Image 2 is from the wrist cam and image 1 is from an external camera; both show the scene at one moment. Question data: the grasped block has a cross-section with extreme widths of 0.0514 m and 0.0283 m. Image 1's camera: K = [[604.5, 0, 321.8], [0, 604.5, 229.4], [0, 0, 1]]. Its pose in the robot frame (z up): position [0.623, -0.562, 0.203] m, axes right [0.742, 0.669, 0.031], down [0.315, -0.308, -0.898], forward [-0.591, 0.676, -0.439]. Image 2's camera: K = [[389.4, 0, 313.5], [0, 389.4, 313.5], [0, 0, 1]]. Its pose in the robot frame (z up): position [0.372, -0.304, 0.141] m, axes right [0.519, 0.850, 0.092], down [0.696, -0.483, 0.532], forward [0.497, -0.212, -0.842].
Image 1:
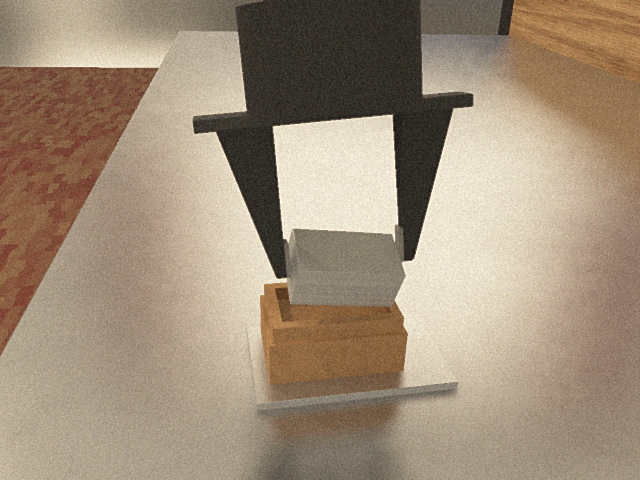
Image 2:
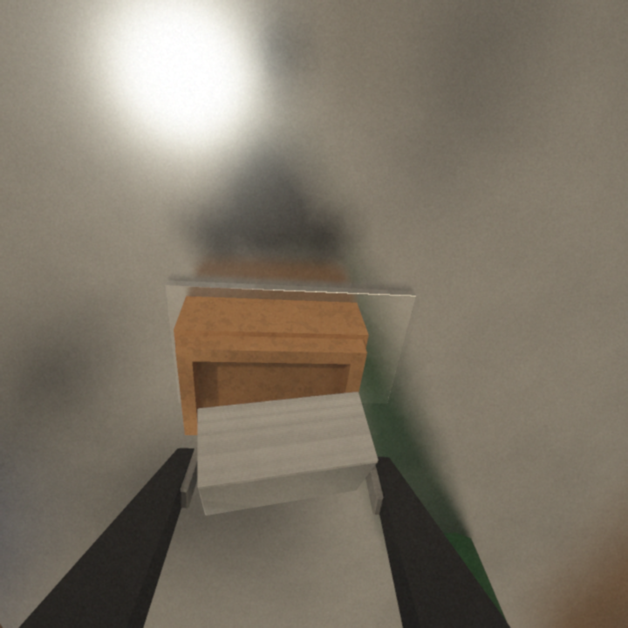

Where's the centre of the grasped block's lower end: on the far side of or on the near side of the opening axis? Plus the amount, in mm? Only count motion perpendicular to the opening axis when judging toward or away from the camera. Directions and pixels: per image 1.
0.4 mm to the near side
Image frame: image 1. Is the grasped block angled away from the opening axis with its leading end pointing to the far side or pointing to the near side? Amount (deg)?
16 degrees to the far side
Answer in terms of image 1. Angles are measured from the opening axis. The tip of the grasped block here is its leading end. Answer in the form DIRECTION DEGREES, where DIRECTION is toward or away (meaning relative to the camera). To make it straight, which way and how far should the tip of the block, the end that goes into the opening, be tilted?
toward 16
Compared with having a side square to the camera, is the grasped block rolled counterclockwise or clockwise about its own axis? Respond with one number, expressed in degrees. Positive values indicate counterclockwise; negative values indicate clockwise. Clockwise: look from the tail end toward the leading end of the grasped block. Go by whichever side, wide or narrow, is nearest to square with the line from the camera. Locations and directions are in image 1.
24
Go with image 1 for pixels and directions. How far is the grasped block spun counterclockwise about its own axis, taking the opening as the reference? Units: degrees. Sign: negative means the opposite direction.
0
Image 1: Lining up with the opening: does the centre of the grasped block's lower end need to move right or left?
Left
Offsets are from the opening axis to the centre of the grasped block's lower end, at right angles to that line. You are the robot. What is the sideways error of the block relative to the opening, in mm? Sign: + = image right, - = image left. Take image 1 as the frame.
+2.5 mm
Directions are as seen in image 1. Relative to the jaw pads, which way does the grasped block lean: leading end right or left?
Left
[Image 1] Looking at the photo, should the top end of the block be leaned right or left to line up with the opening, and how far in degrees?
Left, 11°
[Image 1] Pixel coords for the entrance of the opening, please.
(331, 300)
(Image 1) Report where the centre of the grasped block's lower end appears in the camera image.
(337, 284)
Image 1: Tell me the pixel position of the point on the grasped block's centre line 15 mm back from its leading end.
(344, 263)
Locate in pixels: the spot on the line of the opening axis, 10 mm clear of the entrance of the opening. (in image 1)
(332, 283)
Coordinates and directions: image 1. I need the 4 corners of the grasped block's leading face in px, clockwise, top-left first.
(284, 262), (378, 265), (390, 306), (290, 304)
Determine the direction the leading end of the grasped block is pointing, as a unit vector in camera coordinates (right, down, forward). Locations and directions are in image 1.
[-0.22, 0.72, 0.66]
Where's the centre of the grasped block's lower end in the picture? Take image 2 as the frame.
(278, 418)
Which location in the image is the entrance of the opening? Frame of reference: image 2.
(271, 396)
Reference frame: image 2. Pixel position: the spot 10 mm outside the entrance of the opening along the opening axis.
(271, 416)
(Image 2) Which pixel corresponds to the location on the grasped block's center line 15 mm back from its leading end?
(284, 461)
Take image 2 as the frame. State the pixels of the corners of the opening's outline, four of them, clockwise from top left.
(192, 361), (350, 364), (339, 425), (197, 426)
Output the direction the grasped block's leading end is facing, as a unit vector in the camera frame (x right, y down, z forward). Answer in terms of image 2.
[-0.19, -0.76, 0.62]
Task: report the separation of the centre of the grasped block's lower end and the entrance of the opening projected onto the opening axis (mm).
9.9
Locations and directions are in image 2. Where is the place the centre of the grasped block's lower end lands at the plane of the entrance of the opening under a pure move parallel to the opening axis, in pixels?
(277, 398)
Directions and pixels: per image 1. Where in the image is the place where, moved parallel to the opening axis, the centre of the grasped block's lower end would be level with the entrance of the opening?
(336, 300)
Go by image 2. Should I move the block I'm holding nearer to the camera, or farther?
I should move it nearer.
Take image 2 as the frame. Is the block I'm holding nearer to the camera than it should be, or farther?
It's farther than it should be.
